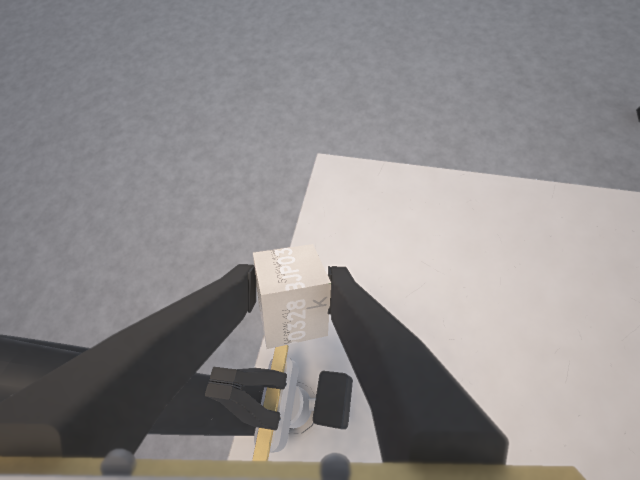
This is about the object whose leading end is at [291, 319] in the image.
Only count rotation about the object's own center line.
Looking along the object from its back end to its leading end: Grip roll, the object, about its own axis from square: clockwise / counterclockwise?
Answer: Counterclockwise
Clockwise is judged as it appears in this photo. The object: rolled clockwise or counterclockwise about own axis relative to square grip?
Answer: Counterclockwise
